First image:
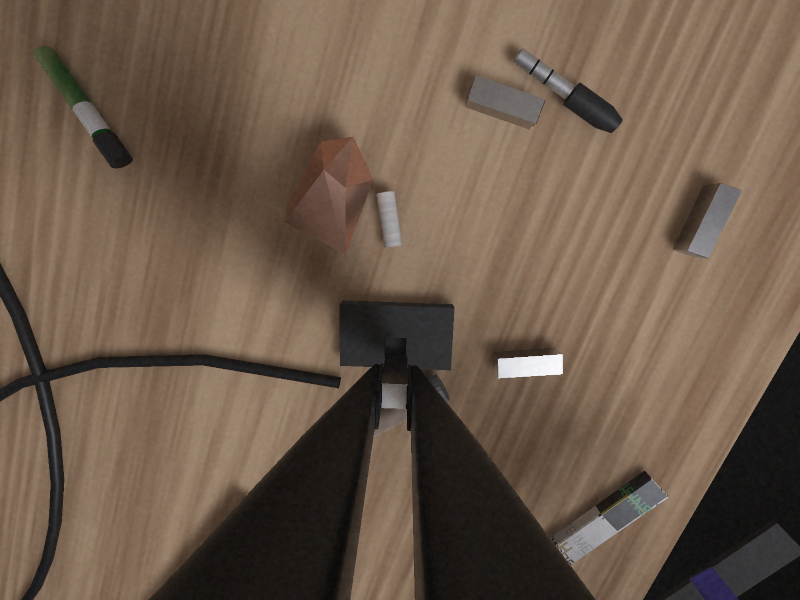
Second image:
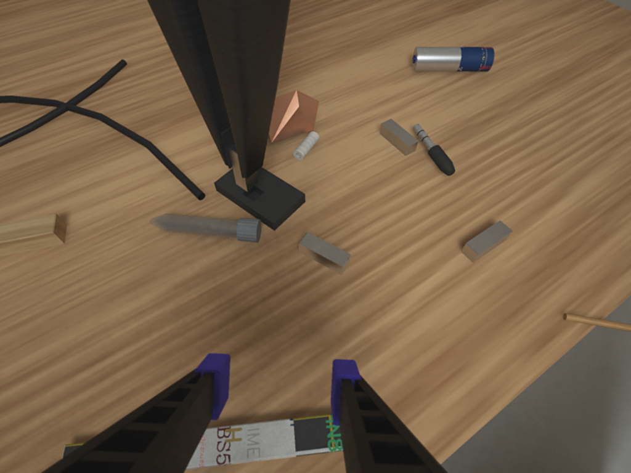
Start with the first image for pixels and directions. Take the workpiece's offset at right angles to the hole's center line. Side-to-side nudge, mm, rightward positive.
-1.8 mm
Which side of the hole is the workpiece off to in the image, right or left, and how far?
Right, 1.8 mm
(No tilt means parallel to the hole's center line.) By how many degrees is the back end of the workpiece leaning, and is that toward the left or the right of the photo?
2°, toward the right.
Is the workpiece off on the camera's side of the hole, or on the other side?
the other side
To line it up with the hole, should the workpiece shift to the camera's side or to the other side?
the camera's side
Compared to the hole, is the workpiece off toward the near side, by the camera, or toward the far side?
Toward the far side, 4.1 mm.
